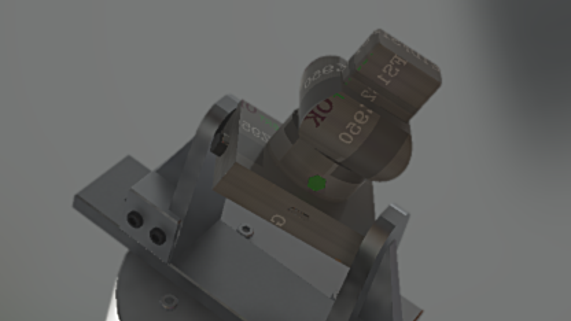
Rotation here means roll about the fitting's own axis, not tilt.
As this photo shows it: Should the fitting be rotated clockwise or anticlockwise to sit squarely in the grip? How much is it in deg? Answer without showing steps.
31.8 degrees clockwise

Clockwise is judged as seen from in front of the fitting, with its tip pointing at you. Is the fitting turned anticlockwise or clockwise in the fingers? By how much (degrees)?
31.8 degrees anticlockwise

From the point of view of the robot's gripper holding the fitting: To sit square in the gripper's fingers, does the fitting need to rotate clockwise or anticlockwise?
Anticlockwise
